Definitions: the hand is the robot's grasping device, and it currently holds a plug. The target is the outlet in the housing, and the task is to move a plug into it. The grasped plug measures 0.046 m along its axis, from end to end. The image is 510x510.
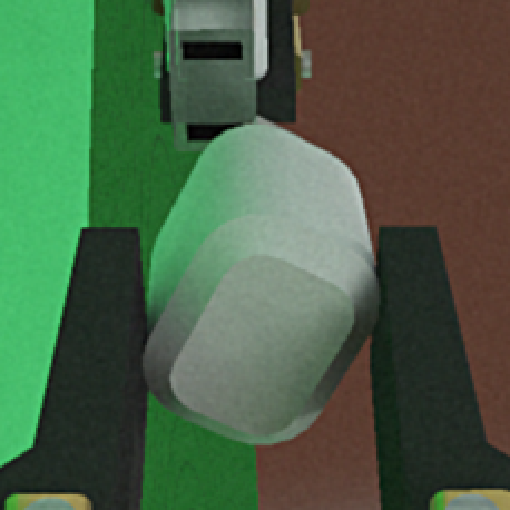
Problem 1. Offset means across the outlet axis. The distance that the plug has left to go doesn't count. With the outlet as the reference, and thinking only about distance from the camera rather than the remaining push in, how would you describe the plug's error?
Further from the camera than the target

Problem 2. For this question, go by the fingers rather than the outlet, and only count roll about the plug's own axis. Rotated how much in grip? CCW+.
-28°

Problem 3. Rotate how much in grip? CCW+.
+28°

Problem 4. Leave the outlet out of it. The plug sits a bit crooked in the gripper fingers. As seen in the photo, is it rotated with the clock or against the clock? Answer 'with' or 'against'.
with

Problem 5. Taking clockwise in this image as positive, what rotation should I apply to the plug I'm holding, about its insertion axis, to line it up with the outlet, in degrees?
-28°

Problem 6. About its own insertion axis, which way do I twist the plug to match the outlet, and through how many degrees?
Counterclockwise, through 28 degrees.

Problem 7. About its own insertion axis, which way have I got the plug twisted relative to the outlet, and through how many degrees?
Clockwise, through 28 degrees.

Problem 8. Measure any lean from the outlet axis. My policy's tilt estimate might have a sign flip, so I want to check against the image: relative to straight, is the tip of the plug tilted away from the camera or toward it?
The tip is tilted away from the camera.

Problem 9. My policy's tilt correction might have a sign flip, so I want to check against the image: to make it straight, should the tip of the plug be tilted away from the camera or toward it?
The tip should be tilted toward the camera.

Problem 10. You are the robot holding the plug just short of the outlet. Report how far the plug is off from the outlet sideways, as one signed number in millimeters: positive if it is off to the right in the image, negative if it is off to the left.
+5.1 mm

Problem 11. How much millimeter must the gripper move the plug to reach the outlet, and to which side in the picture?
5.1 mm to the left

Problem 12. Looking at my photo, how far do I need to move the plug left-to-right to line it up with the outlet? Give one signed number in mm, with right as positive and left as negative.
-5.1 mm
